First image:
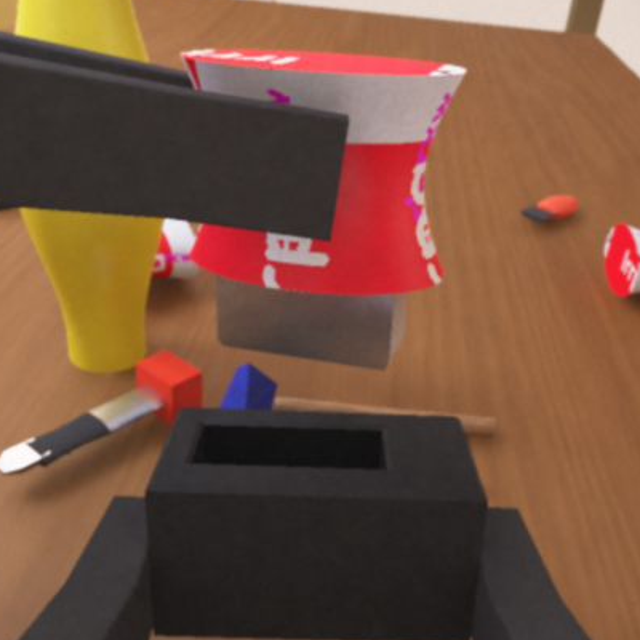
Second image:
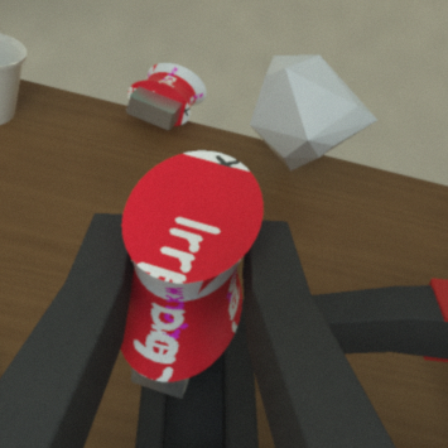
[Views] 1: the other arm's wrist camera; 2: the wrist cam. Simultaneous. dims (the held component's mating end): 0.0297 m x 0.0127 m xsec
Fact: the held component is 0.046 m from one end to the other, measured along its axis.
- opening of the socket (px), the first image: (291, 443)
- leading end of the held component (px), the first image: (311, 344)
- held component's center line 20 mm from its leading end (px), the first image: (315, 231)
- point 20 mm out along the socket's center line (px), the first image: (293, 334)
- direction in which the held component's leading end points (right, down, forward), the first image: [-0.04, 0.89, 0.45]
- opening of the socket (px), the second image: (196, 392)
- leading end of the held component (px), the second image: (175, 342)
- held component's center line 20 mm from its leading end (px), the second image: (183, 289)
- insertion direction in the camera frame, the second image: [-0.04, 0.83, 0.55]
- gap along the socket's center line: 16.3 mm
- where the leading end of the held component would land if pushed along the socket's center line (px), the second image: (174, 381)
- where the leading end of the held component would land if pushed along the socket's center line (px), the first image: (309, 429)
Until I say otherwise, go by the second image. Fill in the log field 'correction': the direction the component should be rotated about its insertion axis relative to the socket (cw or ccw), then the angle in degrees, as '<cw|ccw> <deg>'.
ccw 15
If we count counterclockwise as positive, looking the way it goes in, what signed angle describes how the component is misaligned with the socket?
-15°
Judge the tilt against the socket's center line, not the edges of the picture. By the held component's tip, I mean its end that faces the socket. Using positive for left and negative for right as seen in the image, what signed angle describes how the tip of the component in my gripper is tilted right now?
4°
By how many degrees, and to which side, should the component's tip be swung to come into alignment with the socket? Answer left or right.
4 degrees, right
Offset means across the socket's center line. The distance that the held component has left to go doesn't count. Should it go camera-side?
Yes.
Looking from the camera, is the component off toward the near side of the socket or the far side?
Far side
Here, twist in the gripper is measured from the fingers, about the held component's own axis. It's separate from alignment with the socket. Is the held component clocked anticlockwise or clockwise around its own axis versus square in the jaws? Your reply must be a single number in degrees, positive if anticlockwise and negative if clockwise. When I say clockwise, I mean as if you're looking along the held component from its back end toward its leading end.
-15
